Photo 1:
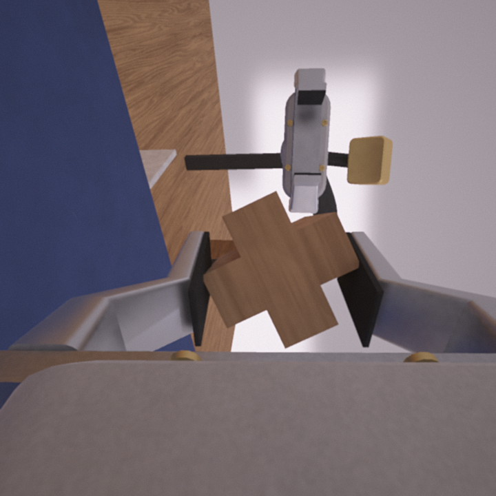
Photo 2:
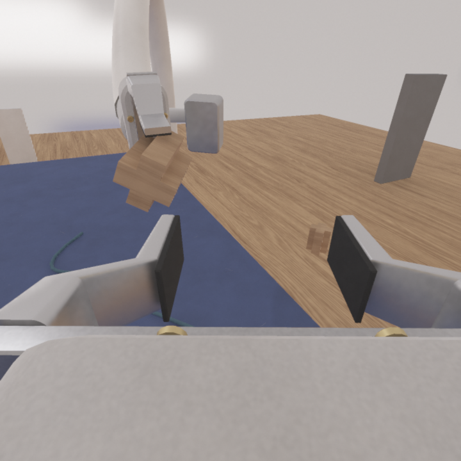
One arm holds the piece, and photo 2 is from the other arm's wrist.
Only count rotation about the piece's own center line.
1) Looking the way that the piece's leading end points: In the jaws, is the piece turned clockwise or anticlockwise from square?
anticlockwise

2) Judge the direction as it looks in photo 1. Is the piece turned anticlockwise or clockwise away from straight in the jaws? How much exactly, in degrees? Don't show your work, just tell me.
anticlockwise, 25.6°

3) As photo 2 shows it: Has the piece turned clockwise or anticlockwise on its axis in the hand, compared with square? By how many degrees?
clockwise, 25.6°

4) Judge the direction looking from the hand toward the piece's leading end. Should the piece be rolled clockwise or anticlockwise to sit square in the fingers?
clockwise
